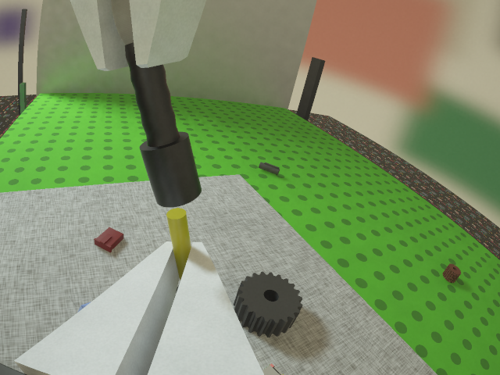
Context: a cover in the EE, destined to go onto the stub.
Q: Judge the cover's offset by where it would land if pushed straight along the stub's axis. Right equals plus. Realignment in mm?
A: -1.9 mm
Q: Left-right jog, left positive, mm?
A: 1.9 mm
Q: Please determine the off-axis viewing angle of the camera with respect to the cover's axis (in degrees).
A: 64 degrees
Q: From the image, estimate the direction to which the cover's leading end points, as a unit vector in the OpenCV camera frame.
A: [0.15, 0.88, 0.46]
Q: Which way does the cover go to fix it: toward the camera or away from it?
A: Away from the camera, 6.8 mm.
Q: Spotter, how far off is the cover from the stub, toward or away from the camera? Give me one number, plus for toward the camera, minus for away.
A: +6.8 mm
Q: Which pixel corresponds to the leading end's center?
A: (178, 195)
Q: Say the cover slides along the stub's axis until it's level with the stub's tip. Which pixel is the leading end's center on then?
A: (183, 223)
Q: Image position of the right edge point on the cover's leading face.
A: (201, 189)
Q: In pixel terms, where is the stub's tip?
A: (176, 213)
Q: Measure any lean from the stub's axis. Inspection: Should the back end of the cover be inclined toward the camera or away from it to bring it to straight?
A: The back end should be inclined 3° toward the camera.
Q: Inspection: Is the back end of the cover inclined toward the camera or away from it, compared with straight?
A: The back end is inclined 3° away from the camera.
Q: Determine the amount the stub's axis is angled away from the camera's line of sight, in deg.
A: 57 degrees
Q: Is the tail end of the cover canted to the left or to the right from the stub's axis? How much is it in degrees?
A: left, 8 degrees
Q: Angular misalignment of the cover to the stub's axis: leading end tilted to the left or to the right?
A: right
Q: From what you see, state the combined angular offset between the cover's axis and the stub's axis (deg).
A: 8 degrees
